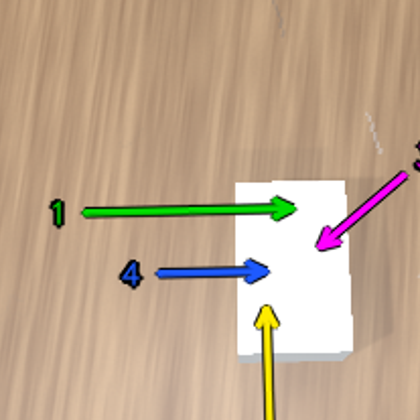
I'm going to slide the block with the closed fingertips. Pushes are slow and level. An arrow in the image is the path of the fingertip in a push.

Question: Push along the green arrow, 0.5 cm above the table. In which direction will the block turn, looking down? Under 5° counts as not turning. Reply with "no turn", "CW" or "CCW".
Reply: CW
